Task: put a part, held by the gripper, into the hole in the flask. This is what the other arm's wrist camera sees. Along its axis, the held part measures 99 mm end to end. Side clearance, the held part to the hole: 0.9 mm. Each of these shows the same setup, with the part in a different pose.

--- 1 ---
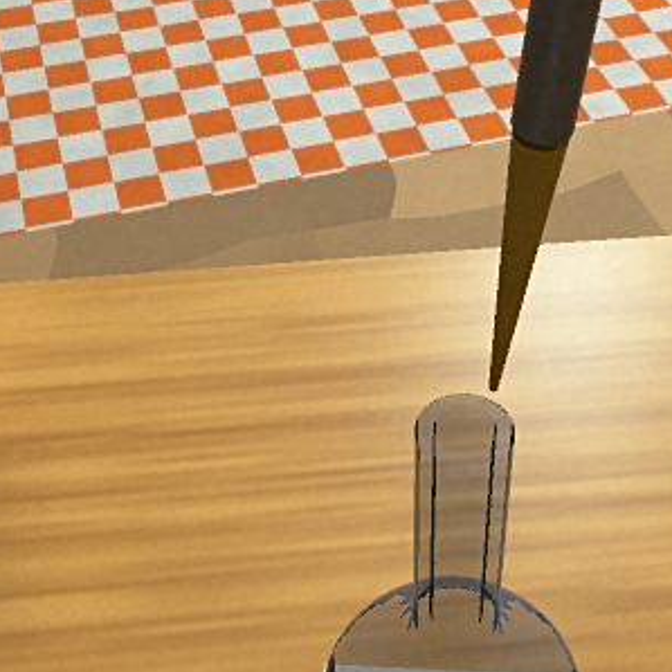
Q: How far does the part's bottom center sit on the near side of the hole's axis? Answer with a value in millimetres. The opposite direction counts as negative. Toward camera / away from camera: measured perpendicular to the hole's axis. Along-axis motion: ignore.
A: -3

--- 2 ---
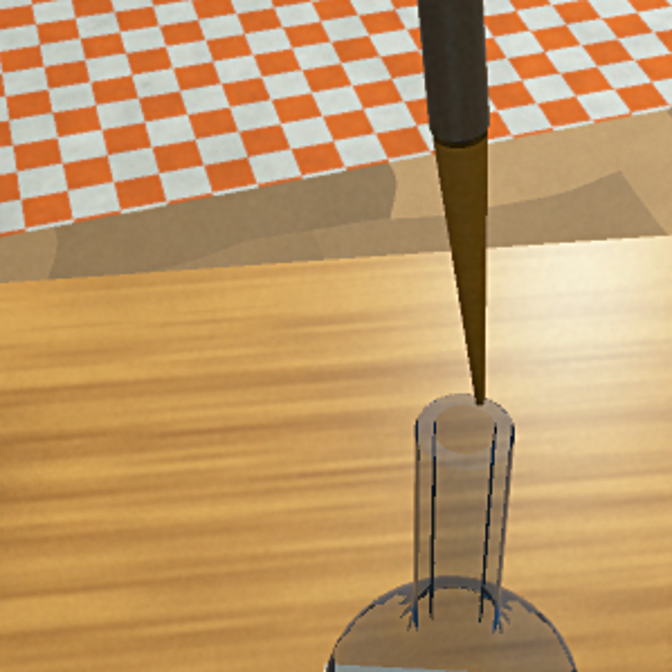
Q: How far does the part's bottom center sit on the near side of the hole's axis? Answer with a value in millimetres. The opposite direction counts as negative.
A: -4
